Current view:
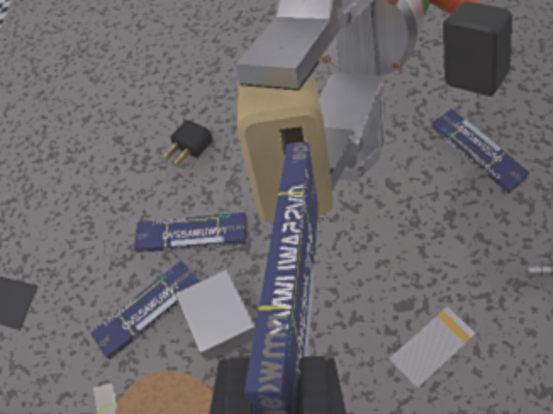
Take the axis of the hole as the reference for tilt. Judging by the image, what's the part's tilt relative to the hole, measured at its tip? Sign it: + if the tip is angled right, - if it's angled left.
7.8°

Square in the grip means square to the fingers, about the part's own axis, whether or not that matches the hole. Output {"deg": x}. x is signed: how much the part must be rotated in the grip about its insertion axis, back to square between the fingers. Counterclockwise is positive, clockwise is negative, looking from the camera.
{"deg": -9.0}

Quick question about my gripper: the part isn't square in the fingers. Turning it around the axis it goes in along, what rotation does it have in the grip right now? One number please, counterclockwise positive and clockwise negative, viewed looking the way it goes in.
9.0°

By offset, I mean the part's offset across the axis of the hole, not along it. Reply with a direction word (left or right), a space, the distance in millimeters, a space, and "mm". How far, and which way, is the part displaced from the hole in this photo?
right 1.6 mm

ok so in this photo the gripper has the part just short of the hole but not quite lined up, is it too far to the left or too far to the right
too far to the right

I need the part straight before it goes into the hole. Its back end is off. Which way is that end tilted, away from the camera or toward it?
Toward the camera.

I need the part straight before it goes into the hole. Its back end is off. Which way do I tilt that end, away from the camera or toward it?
Away from the camera.
